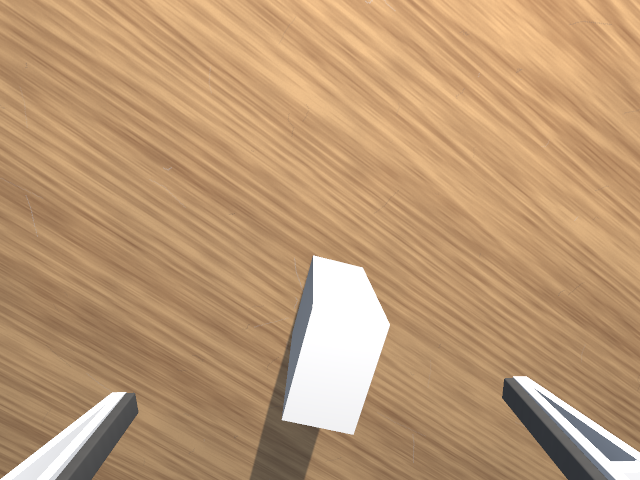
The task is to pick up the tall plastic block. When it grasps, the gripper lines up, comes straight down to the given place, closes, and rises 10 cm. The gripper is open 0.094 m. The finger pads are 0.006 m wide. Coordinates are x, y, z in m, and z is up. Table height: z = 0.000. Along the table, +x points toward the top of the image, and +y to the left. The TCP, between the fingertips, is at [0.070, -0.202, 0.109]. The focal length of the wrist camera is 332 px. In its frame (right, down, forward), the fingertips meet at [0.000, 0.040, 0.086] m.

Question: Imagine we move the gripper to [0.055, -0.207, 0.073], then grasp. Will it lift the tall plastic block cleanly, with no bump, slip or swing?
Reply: No.

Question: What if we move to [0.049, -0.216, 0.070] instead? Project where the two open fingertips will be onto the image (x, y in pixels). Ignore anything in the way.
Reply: [233, 378] and [476, 368]

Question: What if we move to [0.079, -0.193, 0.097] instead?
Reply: [124, 343] and [451, 331]

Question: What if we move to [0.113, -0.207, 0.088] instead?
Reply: [176, 221] and [498, 210]

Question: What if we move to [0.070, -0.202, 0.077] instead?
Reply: [185, 337] and [451, 327]

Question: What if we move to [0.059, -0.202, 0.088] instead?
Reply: [175, 386] and [462, 375]

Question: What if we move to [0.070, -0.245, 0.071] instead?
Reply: [309, 328] and [561, 319]

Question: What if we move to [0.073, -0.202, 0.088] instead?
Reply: [171, 347] and [466, 336]

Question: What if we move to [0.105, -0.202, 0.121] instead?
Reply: [87, 290] and [553, 273]
